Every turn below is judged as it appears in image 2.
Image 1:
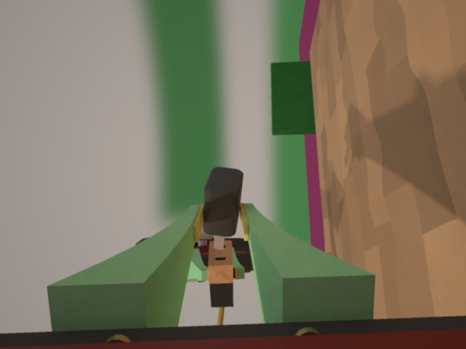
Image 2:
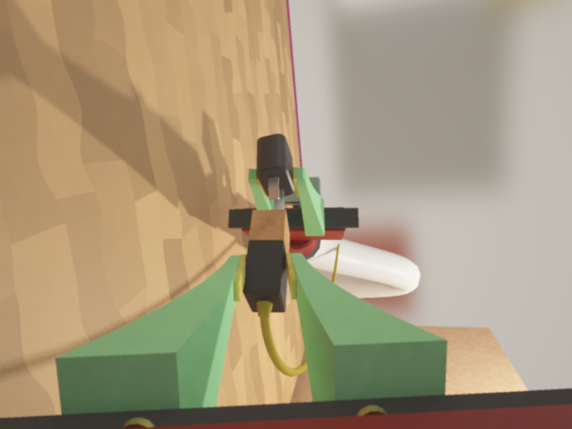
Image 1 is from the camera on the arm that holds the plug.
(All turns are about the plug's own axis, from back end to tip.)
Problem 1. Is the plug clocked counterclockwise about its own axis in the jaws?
Yes

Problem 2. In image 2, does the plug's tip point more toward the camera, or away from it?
Toward

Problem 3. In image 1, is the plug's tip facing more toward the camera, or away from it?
Away
